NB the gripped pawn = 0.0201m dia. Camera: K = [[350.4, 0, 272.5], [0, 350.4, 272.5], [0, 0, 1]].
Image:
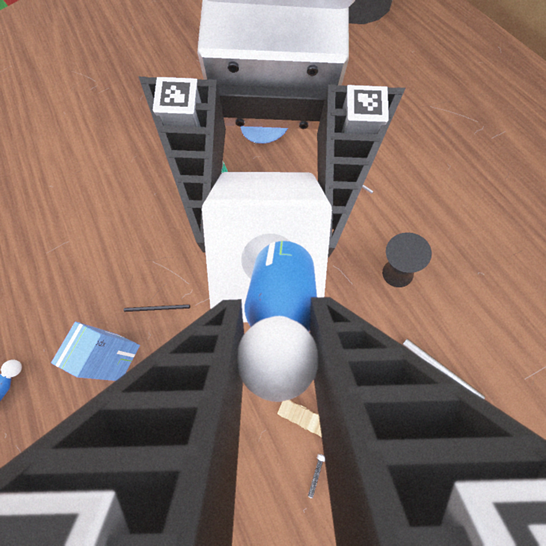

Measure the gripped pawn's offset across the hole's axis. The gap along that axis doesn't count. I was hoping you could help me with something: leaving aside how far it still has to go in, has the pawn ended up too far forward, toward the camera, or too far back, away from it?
forward

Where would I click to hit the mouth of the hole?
[270, 260]

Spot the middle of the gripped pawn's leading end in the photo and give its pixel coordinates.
[284, 268]

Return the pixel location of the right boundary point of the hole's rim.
[299, 259]

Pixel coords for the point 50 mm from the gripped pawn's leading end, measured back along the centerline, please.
[276, 374]

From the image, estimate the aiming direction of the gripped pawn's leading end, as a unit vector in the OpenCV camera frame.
[0.06, -0.46, 0.89]

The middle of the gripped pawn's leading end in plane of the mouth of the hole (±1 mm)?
No

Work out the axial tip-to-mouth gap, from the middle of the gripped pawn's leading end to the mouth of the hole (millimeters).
17.5 mm

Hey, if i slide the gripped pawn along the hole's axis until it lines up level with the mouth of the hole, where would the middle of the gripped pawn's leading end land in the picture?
[282, 247]

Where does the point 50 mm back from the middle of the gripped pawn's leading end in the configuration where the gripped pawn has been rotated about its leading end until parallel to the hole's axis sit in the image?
[294, 375]
